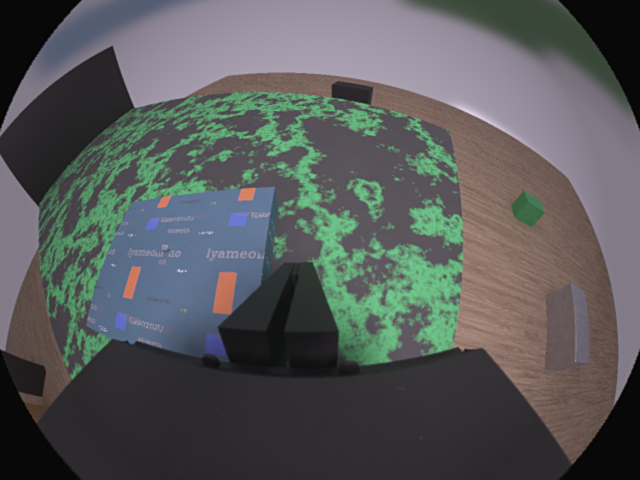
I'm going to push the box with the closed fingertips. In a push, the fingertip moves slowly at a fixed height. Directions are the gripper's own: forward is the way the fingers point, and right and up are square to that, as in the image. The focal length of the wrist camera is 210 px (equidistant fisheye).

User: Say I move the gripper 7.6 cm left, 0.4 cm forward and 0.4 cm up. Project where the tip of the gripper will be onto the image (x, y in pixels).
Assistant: [188, 264]

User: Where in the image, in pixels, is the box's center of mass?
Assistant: [168, 267]

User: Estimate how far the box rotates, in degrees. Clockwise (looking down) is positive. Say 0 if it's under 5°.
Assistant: 0
